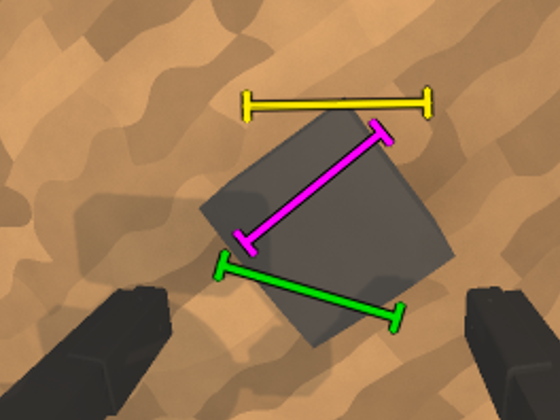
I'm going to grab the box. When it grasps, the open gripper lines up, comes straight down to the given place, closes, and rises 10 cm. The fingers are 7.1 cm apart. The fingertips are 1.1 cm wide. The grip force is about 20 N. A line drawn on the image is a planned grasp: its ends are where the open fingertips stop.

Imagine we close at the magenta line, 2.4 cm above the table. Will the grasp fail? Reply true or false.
false
